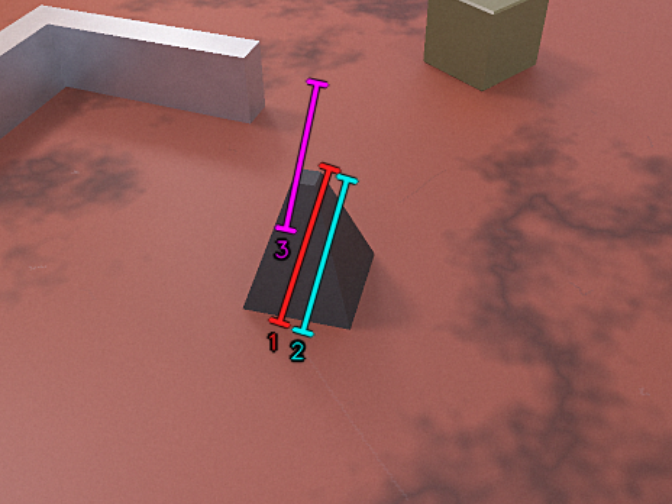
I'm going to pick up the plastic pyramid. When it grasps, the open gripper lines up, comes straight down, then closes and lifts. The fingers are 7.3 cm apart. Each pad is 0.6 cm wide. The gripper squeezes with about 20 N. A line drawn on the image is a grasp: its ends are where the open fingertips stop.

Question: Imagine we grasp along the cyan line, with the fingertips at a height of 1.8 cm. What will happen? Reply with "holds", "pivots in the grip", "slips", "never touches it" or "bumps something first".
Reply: holds
